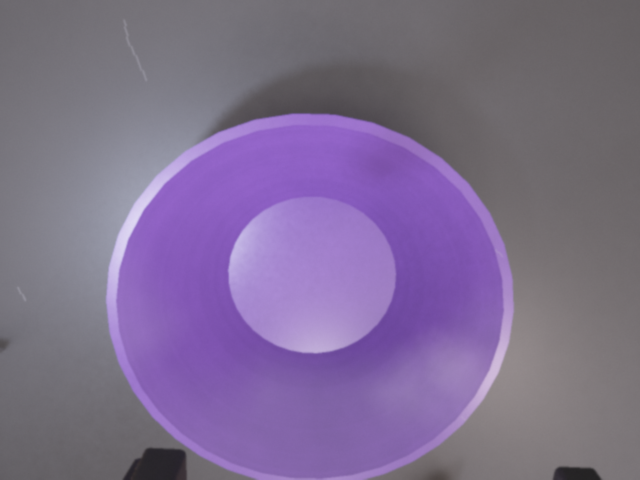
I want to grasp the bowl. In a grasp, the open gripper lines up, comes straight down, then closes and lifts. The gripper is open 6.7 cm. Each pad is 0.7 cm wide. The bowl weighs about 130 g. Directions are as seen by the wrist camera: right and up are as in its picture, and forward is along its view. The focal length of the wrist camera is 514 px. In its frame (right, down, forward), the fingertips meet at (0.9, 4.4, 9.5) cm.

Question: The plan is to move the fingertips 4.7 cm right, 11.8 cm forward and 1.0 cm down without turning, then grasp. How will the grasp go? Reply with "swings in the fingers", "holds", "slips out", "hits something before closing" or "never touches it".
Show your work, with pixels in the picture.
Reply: Open fingertips: (374, 367) and (535, 375)
Their height above the table: 3.0 cm
Way in: clear.
The fingers overlap it by 1.7 cm from their tips.
Width at the pads: 2.0 cm
Once gripped, the pads press on it about 30° from head-on.
Weight: about 130 g
Center of mass: (311, 292), 6.6 cm horizontally from the middle of where it's gripped
That's more twist than the pads can resist.
Answer: swings in the fingers

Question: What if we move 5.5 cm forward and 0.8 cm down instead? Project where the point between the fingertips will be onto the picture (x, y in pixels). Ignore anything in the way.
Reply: (351, 418)

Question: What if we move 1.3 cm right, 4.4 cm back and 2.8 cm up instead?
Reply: (545, 401)

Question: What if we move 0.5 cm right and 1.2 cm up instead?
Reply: (395, 416)
